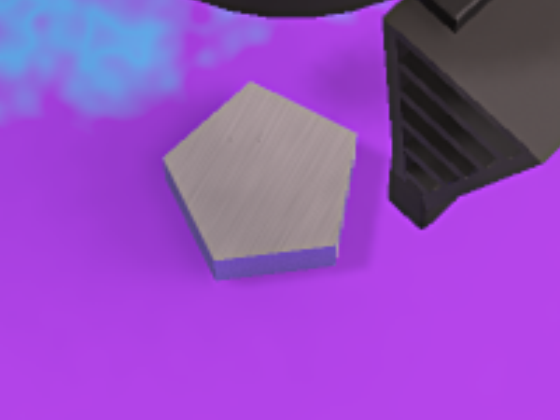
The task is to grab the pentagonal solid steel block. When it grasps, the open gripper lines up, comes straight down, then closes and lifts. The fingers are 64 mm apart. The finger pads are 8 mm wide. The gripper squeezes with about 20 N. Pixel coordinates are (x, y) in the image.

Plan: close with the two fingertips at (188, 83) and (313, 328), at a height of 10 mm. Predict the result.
It's held firmly, and lifts cleanly.
